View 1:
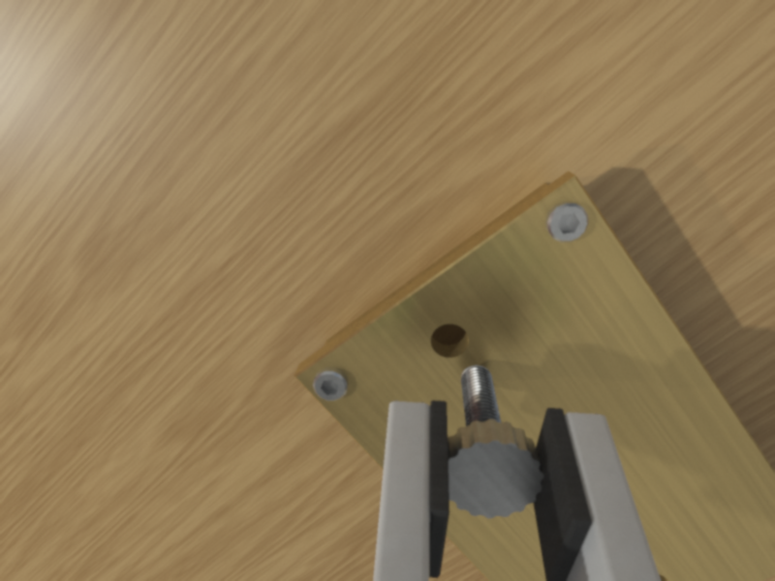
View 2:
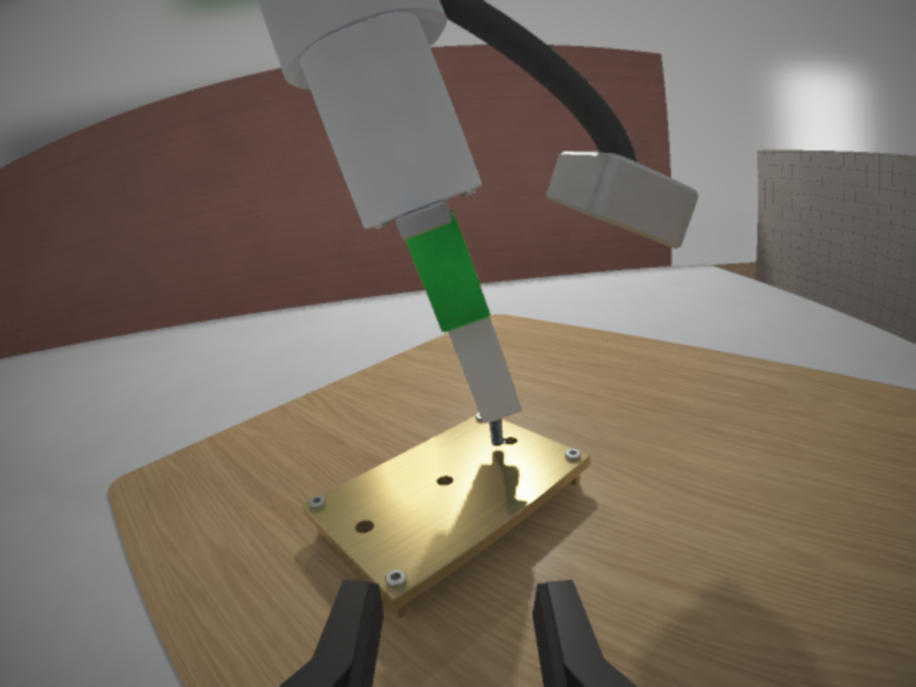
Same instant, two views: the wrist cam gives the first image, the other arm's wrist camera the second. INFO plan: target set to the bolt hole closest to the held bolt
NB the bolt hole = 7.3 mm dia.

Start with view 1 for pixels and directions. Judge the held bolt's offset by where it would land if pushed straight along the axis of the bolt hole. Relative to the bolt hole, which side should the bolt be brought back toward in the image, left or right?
Left

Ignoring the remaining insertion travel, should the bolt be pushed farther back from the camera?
No.

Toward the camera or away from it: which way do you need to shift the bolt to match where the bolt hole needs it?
Toward

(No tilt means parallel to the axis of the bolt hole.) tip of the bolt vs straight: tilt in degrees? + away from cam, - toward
-2°
